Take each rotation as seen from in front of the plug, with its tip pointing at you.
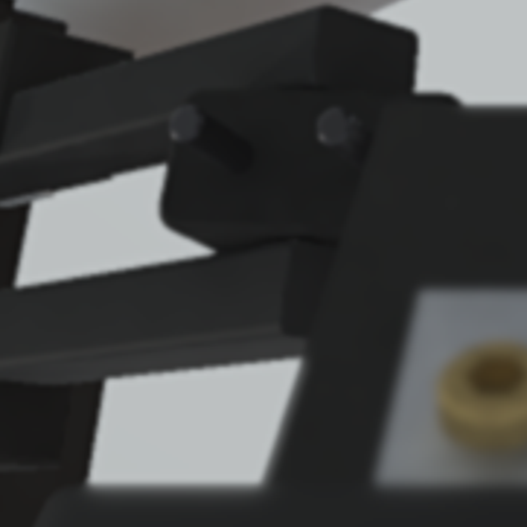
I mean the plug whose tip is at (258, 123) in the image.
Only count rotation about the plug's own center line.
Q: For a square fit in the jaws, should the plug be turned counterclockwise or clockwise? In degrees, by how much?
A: 2 degrees counterclockwise
